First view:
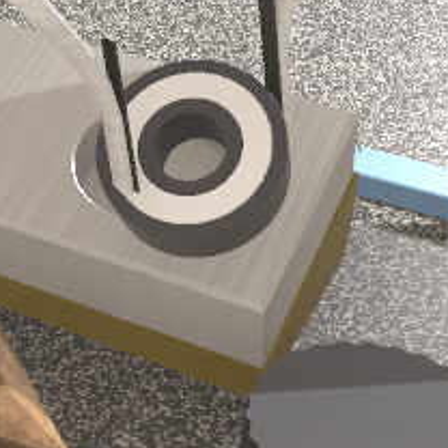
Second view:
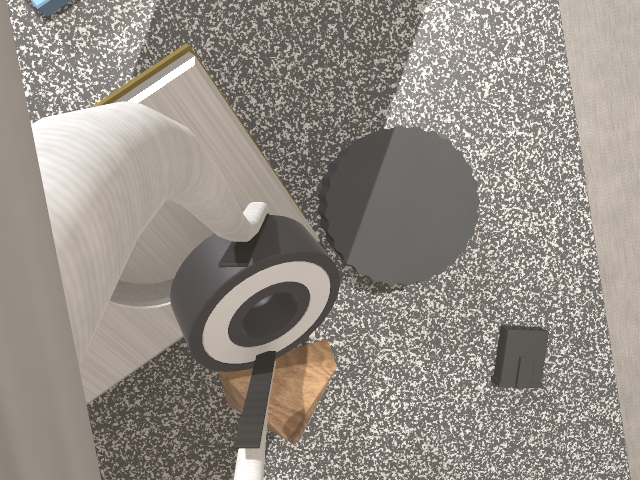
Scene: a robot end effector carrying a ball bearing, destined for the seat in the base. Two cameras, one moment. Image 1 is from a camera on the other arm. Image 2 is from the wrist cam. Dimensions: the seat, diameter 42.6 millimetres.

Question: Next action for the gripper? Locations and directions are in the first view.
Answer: Tilt the ball bearing's rear end 7° right and 20° away from the camera, pivoting on its leading end. Move the ball bearing 10 mm left and 24 mm away from the camera. Then guide it straight in.
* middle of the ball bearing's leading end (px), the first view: (198, 170)
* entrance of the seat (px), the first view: (155, 156)
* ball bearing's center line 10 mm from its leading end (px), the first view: (192, 154)
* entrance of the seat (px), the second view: (145, 245)
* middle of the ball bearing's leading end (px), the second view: (247, 277)
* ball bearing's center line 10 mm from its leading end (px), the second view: (263, 303)
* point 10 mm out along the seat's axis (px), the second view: (145, 260)
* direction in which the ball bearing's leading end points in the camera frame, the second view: [-0.51, -0.59, 0.62]
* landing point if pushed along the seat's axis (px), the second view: (235, 245)
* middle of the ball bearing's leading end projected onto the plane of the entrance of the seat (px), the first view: (201, 226)
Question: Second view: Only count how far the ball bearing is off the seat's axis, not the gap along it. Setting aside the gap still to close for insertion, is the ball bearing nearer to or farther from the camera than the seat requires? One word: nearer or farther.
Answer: farther
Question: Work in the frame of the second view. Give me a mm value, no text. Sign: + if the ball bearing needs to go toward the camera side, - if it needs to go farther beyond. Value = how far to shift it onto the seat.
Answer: 5
